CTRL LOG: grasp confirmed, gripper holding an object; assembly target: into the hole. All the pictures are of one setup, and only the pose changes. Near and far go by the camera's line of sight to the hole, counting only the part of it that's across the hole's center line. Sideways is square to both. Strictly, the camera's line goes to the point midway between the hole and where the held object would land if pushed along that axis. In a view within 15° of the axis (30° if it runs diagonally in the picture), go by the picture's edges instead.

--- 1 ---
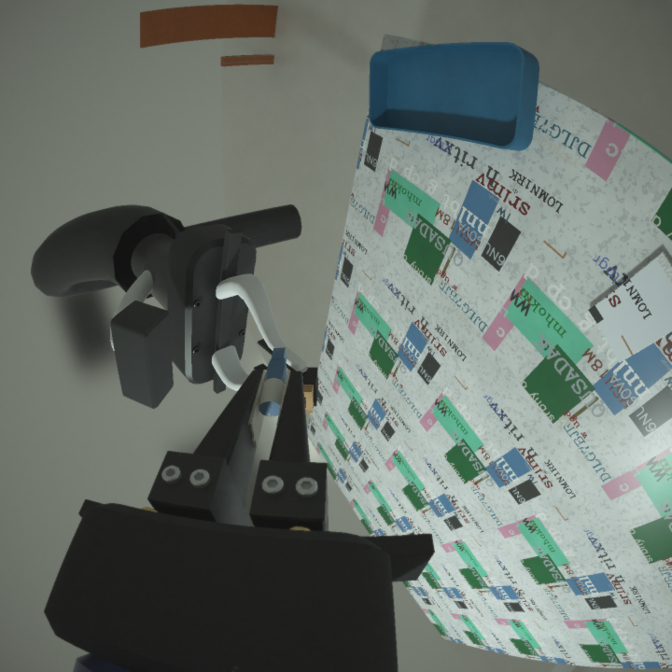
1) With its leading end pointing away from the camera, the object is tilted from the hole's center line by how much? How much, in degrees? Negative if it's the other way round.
-7.0
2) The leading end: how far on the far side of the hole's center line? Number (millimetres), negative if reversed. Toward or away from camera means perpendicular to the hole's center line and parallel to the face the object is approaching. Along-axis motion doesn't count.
-24.9
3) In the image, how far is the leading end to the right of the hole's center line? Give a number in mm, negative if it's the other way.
-14.7
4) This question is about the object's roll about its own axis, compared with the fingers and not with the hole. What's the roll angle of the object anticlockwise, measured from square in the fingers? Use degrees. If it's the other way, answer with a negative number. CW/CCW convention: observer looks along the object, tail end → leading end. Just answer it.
4.4
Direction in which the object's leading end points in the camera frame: [-0.04, -0.52, 0.86]

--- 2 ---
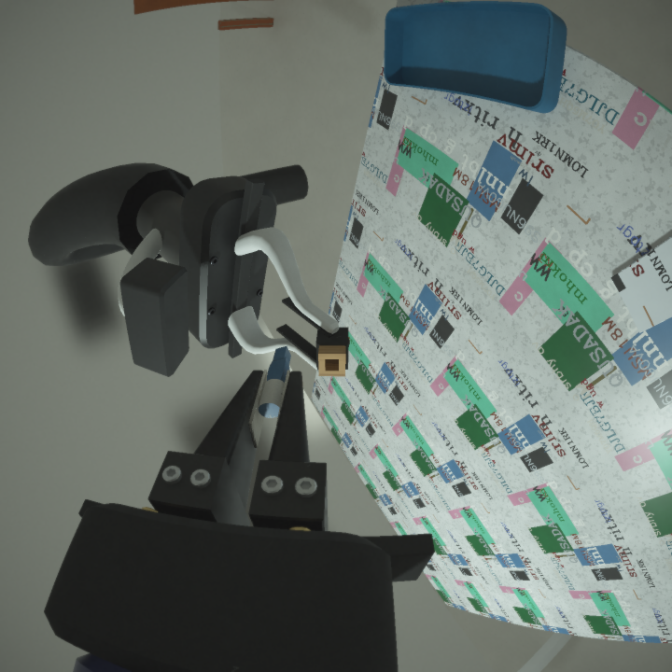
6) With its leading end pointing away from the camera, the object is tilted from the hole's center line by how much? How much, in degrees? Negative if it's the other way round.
-3.6
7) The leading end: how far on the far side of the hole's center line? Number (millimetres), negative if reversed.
-3.1
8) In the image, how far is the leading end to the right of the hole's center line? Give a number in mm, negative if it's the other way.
-22.2
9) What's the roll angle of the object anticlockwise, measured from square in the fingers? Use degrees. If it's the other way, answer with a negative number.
17.4
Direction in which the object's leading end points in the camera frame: [0.01, -0.54, 0.84]

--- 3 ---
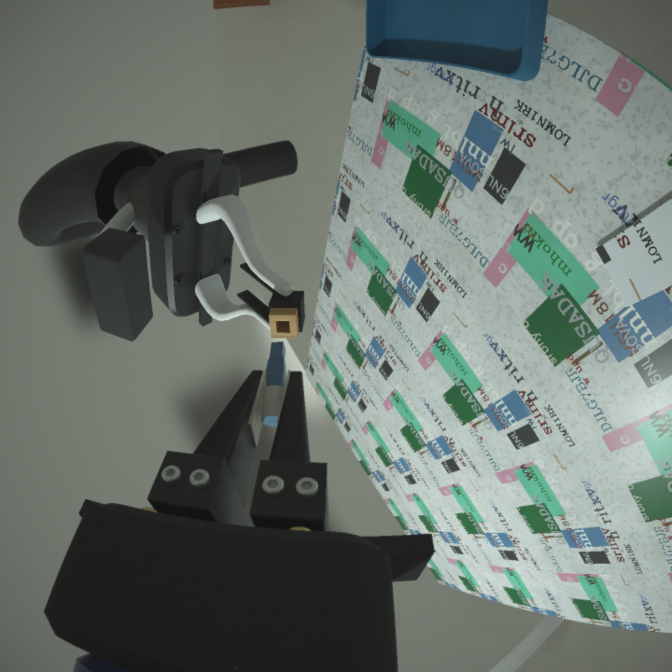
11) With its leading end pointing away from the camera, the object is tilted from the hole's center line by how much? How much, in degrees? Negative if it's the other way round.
-12.8
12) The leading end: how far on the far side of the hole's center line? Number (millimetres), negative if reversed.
3.8
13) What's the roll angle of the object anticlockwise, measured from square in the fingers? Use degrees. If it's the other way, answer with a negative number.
5.2
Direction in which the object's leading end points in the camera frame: [-0.05, -0.73, 0.68]

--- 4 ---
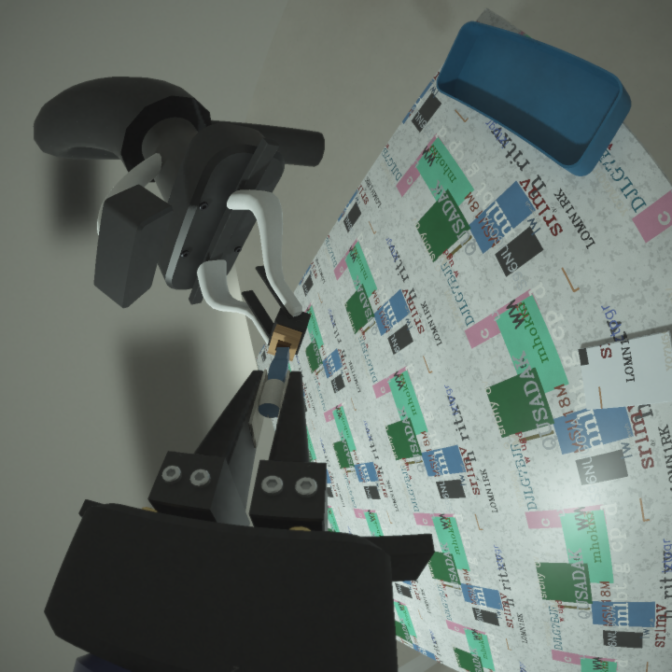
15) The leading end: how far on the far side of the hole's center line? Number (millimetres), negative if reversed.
0.8
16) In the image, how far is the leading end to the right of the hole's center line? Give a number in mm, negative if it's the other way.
0.9
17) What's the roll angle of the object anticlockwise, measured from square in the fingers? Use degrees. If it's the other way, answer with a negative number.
0.0
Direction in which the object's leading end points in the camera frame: [0.01, -0.54, 0.84]

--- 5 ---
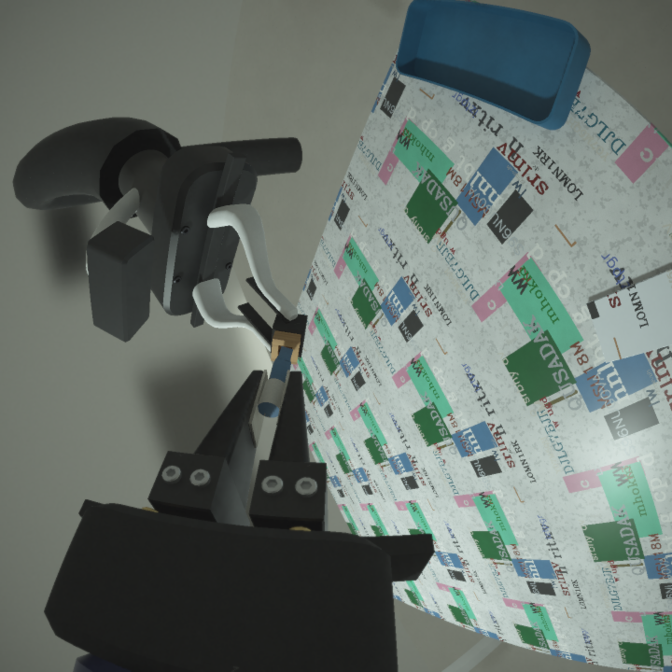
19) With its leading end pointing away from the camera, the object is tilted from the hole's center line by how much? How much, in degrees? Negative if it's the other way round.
0.1
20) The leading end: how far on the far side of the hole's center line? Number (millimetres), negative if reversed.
-1.4
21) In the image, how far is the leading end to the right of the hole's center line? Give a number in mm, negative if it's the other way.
0.6
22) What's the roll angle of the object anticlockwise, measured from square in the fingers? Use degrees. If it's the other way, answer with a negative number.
-18.3
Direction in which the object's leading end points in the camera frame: [0.05, -0.53, 0.85]

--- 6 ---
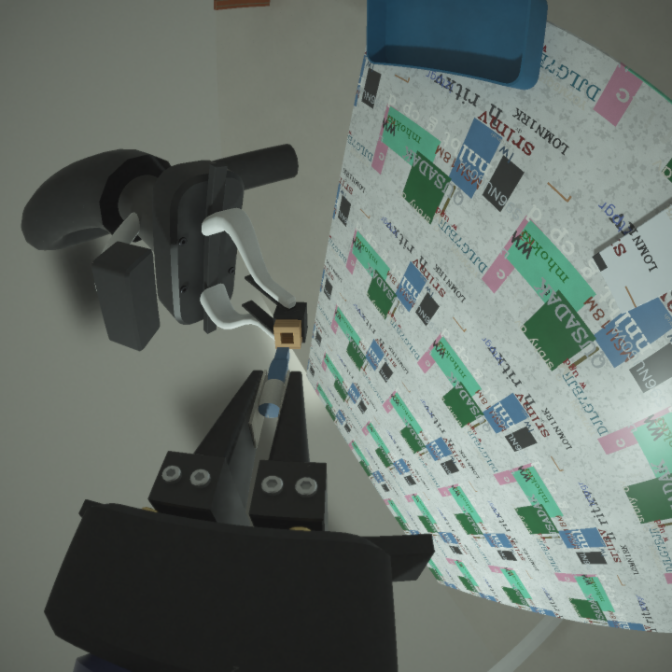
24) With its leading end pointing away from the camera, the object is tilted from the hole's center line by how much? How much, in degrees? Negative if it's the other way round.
0.0
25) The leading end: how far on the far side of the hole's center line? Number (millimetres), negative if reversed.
0.0
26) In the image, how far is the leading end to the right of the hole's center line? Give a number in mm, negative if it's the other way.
0.0
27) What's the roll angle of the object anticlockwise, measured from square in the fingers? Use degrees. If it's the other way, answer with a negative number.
0.0
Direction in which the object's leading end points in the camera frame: [0.01, -0.54, 0.84]

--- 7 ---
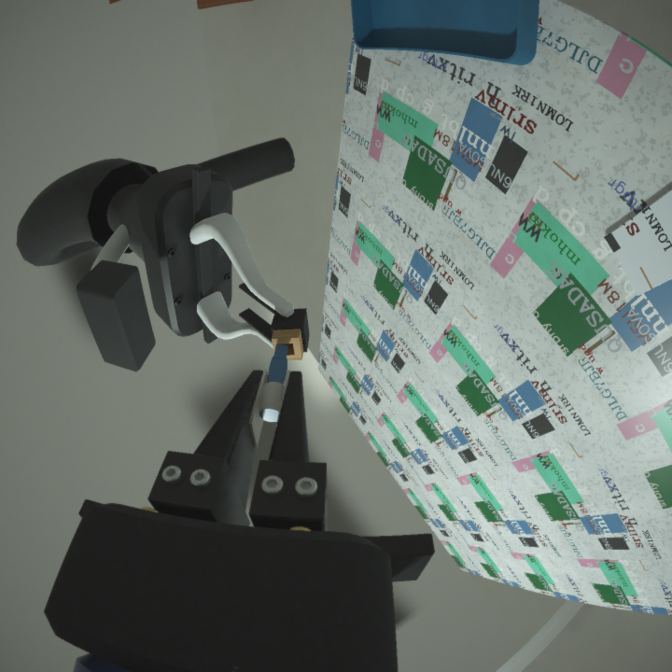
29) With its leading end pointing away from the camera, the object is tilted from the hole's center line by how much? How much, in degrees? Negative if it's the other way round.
-3.9
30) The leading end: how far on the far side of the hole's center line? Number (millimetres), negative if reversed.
-0.2
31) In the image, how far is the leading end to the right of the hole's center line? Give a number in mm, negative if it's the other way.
-2.4
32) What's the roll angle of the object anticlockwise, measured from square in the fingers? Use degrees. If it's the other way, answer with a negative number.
-13.0
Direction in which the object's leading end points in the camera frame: [-0.01, -0.63, 0.78]

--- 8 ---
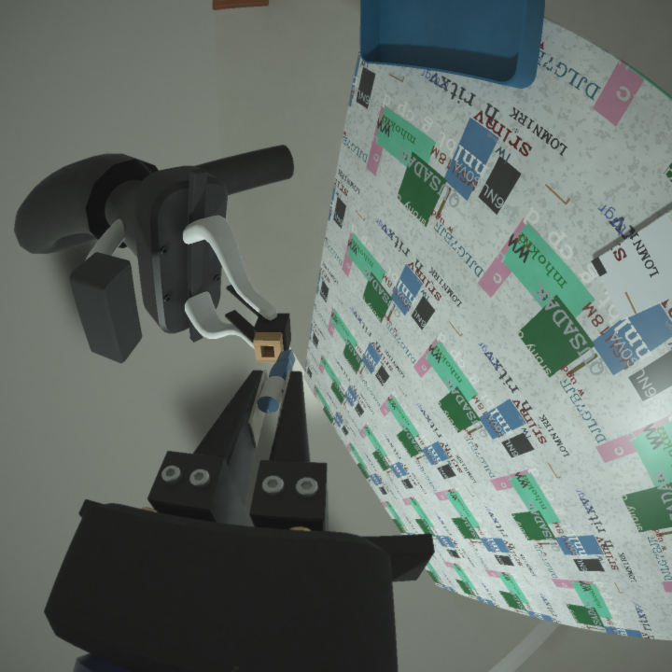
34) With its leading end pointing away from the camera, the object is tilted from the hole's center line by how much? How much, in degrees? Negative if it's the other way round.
5.1
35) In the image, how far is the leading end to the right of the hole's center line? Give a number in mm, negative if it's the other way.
9.4
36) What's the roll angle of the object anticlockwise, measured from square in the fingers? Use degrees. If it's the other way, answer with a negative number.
17.1
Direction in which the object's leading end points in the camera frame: [0.07, -0.44, 0.90]
